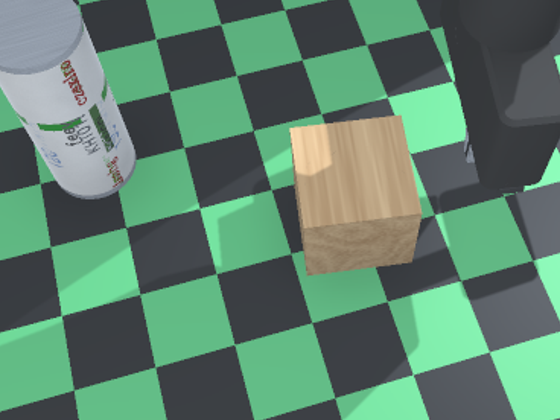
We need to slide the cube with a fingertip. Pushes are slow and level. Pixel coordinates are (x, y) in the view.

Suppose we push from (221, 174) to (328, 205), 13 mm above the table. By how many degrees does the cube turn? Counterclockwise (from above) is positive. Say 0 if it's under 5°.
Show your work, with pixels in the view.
In the view, it goes mostly right.
The center of mass is at (352, 197). Projected to the push's height, it's at (352, 212).
The push's line passes through the center of mass.
Pushing right, through the center of mass, slides it with almost no turn.
Answer: 0
